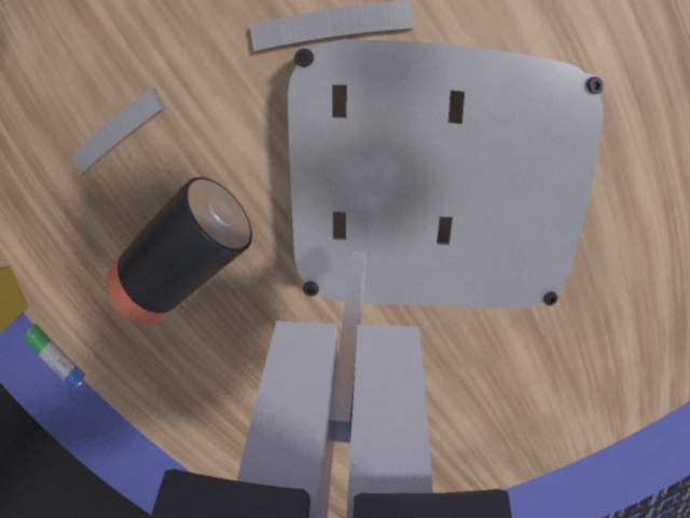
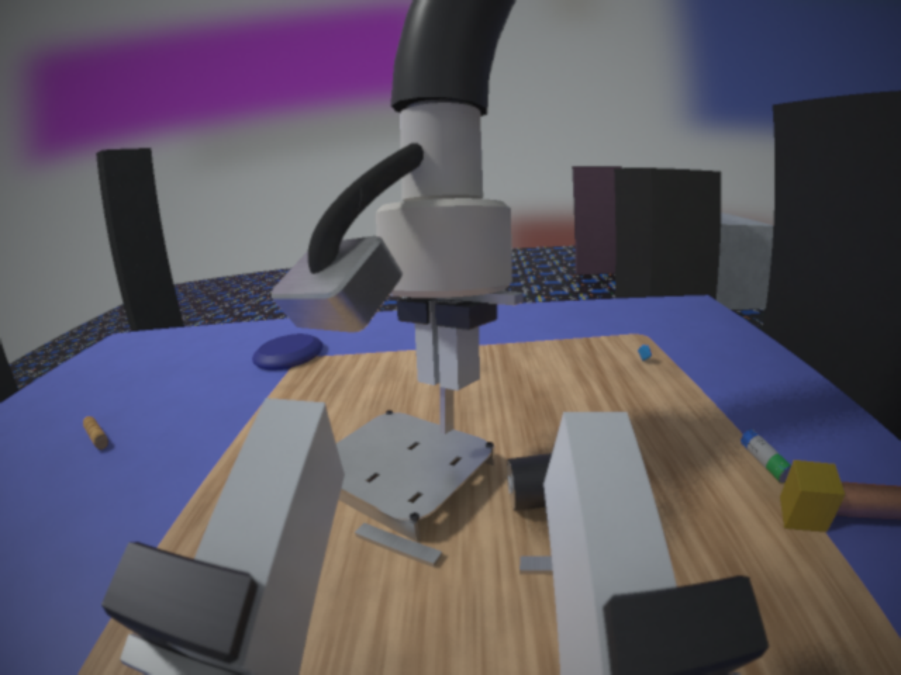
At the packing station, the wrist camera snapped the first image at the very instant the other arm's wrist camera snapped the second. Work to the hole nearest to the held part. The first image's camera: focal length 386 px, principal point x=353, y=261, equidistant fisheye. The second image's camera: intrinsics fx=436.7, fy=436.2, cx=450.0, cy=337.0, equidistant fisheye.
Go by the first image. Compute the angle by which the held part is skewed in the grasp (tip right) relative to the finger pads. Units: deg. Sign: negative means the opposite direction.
1.7
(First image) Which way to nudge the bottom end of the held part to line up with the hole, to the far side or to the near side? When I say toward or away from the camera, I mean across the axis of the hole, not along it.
Near side
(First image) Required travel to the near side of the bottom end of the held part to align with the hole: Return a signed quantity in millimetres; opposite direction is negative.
2.6
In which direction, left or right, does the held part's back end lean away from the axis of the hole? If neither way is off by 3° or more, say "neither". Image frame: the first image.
neither
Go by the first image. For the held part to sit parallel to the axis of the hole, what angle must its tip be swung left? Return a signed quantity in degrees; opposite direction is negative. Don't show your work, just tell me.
-1.7
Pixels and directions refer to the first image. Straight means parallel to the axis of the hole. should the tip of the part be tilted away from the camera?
yes
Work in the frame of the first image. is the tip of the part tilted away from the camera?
no
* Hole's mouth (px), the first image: x=339, y=226
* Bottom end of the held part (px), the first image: x=358, y=264
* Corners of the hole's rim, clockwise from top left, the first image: x=332, y=211, x=346, y=211, x=345, y=240, x=332, y=239
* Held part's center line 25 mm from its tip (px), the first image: x=351, y=326
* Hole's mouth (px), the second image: x=455, y=461
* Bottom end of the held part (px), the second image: x=446, y=431
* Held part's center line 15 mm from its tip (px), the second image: x=447, y=409
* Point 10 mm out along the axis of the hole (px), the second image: x=454, y=448
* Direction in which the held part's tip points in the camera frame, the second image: [-0.01, 0.97, 0.23]
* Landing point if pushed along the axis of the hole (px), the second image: x=449, y=454
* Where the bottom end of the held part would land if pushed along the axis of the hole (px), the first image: x=362, y=238
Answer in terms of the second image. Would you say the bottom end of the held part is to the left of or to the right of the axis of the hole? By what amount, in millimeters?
3.6 mm left
